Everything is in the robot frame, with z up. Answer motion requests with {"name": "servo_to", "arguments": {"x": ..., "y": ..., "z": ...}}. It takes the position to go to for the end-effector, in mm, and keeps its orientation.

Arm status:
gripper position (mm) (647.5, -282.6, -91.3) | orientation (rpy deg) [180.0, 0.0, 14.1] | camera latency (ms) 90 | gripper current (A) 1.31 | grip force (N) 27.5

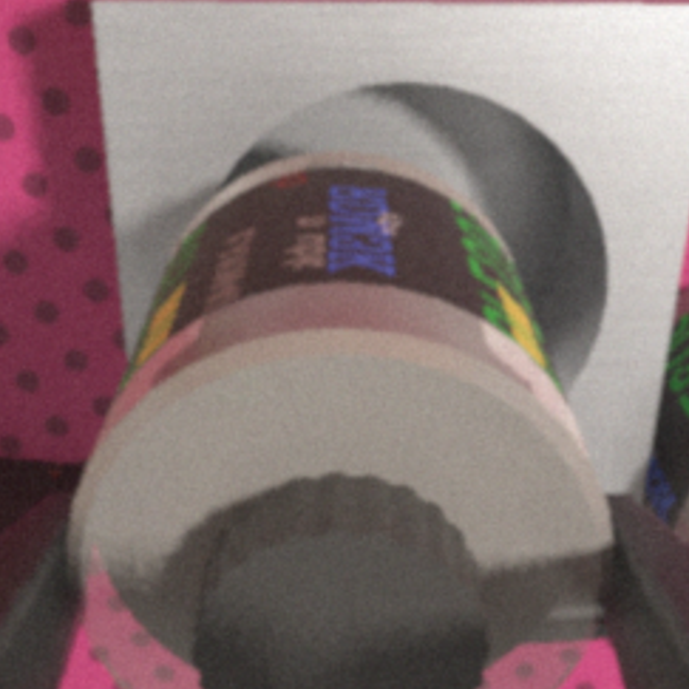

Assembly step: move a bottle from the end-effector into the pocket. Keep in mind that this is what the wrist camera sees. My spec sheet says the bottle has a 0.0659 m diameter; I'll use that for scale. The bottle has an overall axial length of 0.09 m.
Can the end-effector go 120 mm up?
{"name": "servo_to", "arguments": {"x": 647.5, "y": -282.6, "z": 28.7}}
